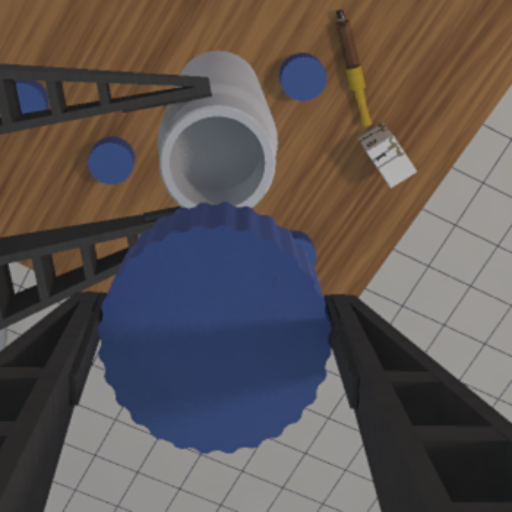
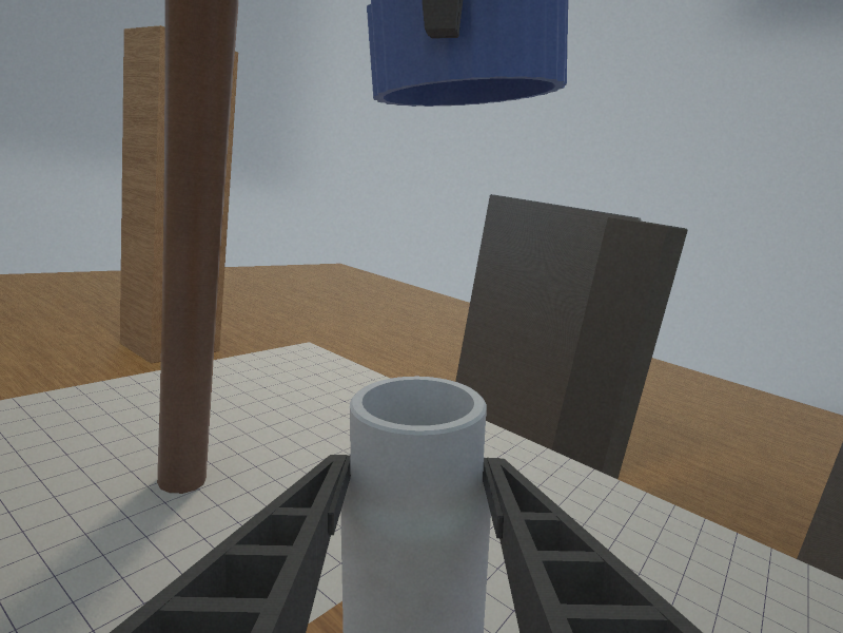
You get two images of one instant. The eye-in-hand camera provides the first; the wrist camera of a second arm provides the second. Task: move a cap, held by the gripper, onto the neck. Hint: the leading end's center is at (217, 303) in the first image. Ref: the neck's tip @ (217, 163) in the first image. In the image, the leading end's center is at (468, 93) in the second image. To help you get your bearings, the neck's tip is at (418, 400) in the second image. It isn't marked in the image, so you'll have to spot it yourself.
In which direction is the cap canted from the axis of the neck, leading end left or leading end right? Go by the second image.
right
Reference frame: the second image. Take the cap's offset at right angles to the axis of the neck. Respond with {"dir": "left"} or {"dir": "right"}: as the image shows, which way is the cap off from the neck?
{"dir": "right"}
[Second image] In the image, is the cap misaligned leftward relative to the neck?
No
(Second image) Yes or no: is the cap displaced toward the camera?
Yes
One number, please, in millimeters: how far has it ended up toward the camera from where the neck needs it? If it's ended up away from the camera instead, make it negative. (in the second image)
+0.9 mm
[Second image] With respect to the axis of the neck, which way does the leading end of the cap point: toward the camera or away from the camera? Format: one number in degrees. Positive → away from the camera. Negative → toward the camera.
1
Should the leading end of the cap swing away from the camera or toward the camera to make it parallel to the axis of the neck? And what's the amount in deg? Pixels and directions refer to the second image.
toward, 1 deg
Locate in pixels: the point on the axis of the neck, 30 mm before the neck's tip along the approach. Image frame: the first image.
(217, 203)
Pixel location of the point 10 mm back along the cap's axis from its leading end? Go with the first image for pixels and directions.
(214, 330)
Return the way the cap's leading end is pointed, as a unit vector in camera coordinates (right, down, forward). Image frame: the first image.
[0.03, -0.06, 1.00]
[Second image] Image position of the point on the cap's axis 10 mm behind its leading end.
(466, 28)
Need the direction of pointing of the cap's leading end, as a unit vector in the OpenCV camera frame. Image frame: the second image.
[0.05, 0.96, 0.27]
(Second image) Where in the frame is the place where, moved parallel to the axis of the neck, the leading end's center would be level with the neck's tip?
(455, 403)
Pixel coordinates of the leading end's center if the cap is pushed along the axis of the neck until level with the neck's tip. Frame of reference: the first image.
(217, 194)
